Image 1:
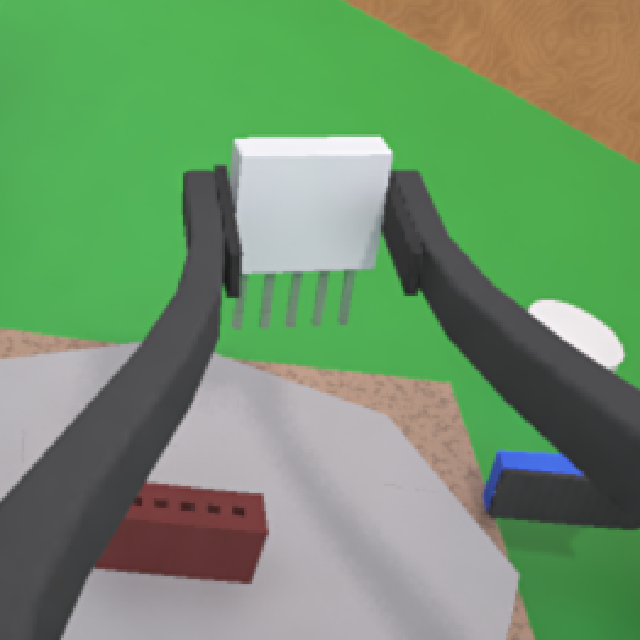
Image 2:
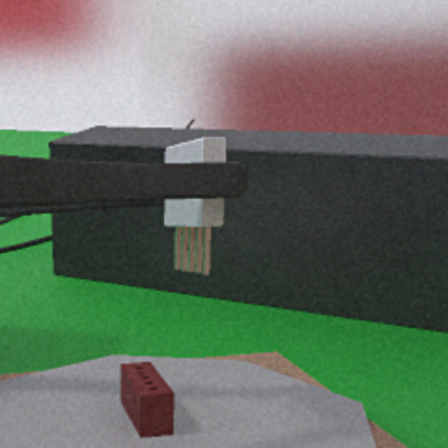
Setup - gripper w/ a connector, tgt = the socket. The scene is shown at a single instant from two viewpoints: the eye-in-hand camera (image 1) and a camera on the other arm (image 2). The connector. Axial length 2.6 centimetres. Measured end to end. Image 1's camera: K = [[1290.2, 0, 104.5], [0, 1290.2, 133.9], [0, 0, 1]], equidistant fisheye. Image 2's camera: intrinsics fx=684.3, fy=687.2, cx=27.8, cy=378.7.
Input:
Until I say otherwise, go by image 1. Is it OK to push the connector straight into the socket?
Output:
No. Tilt the connector's tail end 7 degrees to the right, pivoting on its tip. Roll it 7 degrees clockwise, as seen from its tail end. Shift the connector 6 mm to the left and 10 mm toward the viewer. Then slide it straight in.
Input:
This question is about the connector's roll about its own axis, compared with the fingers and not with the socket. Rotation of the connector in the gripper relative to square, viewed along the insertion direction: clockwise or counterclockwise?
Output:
Counterclockwise
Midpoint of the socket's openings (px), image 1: (187, 505)
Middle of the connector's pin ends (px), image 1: (290, 325)
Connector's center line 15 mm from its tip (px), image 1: (303, 222)
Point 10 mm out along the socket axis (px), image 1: (202, 450)
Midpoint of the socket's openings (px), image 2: (145, 377)
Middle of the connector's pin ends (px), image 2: (190, 271)
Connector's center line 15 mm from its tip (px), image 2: (192, 197)
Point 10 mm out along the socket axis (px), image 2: (145, 336)
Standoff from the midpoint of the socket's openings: 26 mm
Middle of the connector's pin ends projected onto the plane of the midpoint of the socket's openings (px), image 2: (188, 387)
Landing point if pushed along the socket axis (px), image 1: (245, 474)
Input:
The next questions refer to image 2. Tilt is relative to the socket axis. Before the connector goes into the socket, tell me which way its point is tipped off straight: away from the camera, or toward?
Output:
Toward
